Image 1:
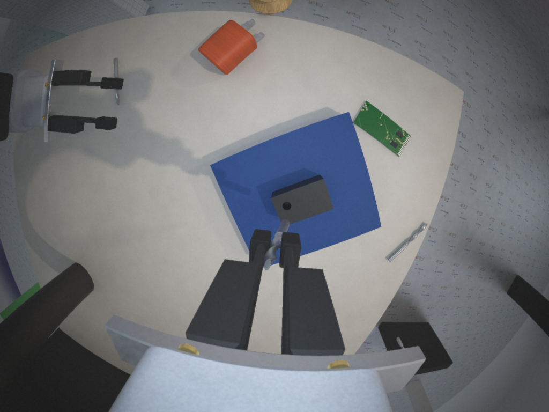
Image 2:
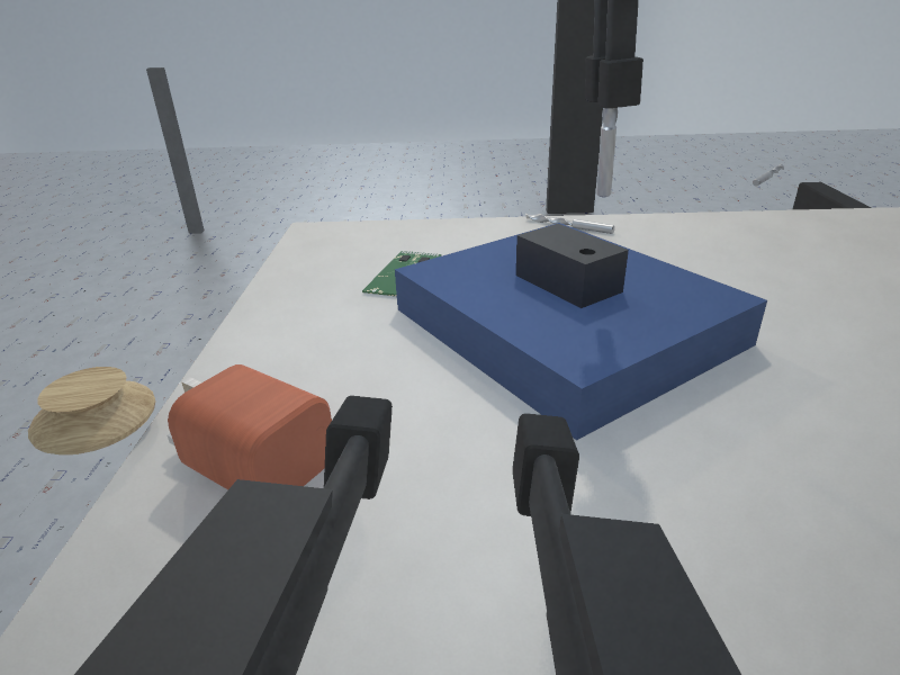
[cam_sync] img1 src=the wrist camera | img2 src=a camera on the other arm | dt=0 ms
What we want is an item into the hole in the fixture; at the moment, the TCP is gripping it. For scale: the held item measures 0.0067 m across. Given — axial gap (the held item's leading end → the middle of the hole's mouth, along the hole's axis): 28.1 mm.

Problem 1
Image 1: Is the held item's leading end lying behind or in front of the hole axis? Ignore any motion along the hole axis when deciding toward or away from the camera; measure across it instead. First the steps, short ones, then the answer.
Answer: Image 1: leading end at (285, 223), hole at (286, 206)
Image 2: leading end at (603, 194), hole at (587, 251)
Let g be the gap along the axis, d the offset away from image 1's camera, and s the offset to the right in image 1
s ≈ -1.0 mm
In image 1 it looks 13.2 mm out along the axis: 0.29 g + 0.96 d + 0.01 s = 13.2
In image 2 it looks 26.7 mm out along the axis: 0.93 g + 0.17 d + 0.33 s = 26.7
Solving: g = 28.1 mm, d = 5.3 mm
So: Behind
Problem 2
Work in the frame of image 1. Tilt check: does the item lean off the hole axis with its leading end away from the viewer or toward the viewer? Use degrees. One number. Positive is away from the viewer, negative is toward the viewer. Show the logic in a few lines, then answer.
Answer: If it were straight, the item would be seen about 22° from end-on
It's seen about 18° from end-on
Its rear end leans 22 - 18 = 4° toward the viewer, so its leading end points away from the viewer
So: 4
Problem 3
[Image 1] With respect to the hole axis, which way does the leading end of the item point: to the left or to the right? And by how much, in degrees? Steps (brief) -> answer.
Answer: Leading end at (285, 223)
50 mm back along its center line: (275, 247)
If it were straight, that would be at (285, 255)
The difference has a component of 10.1 px to the left
At about 1.76 px/mm, that's 10.1 / 1.76 = 5.7 mm
Its rear end leans asin(5.7 / 50) = 7° that way, so its leading end points to the right
So: 7° right
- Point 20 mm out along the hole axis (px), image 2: (591, 212)
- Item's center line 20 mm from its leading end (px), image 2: (606, 153)
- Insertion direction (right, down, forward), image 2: [0.03, 0.87, 0.50]
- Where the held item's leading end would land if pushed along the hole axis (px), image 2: (597, 251)
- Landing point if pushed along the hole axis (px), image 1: (285, 211)
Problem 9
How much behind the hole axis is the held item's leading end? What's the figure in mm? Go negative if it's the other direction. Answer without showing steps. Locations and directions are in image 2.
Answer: 1.5
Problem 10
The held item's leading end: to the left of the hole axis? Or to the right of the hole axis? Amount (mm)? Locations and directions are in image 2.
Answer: 5.0 mm right
